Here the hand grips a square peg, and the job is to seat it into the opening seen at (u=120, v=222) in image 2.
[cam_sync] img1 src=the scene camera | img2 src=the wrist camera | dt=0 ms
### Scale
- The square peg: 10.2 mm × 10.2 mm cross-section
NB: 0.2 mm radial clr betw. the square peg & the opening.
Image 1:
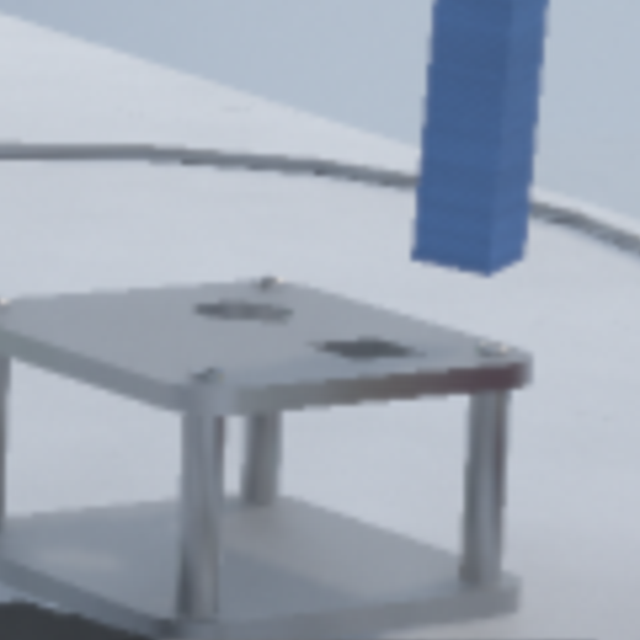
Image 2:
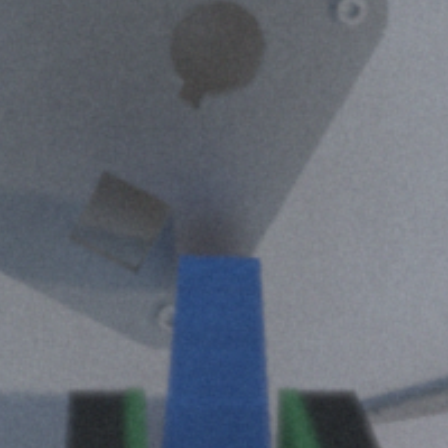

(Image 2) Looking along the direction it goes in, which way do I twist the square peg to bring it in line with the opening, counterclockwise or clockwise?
Twist it 28° clockwise.

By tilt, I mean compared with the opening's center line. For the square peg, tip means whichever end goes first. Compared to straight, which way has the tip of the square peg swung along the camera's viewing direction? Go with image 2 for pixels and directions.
Toward the camera

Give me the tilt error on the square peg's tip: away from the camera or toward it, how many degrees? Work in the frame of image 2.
Toward the camera, 4°

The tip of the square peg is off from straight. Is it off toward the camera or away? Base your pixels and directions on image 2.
toward

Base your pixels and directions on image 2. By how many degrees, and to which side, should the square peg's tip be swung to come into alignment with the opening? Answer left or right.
5 degrees, left

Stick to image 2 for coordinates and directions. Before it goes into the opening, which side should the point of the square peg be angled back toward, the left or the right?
It should be angled back toward the left.

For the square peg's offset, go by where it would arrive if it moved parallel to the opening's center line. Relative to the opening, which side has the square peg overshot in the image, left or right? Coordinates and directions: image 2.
Right

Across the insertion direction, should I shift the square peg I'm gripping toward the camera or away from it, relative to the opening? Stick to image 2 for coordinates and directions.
I should shift it toward the camera.

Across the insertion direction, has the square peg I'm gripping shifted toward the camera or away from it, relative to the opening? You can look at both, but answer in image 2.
It has shifted away from the camera.
